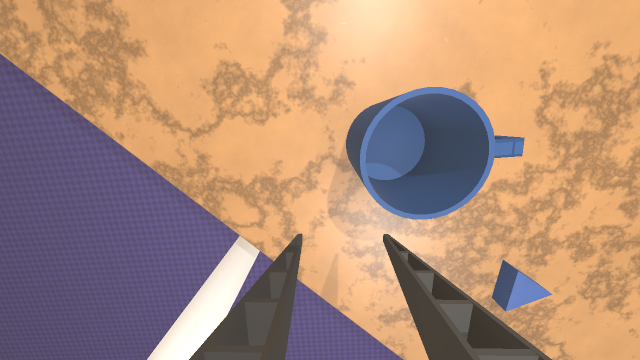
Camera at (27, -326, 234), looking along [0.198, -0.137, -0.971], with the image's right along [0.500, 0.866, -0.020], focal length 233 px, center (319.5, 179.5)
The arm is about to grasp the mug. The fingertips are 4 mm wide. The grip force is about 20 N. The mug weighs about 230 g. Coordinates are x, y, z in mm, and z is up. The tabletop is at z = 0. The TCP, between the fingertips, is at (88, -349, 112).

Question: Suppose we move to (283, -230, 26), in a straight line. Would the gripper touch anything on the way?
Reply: No.

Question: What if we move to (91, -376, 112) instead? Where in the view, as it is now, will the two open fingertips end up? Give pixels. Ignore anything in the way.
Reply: (267, 262) and (344, 262)

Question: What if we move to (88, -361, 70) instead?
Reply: (294, 217) and (355, 217)

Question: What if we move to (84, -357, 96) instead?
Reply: (290, 226) and (362, 226)

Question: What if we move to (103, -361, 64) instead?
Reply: (304, 230) and (363, 230)

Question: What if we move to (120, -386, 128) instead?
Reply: (272, 327) and (355, 327)

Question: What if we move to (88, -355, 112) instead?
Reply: (293, 242) and (373, 242)

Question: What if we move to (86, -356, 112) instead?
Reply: (290, 240) and (370, 241)

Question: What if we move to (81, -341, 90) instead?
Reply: (310, 207) and (380, 207)
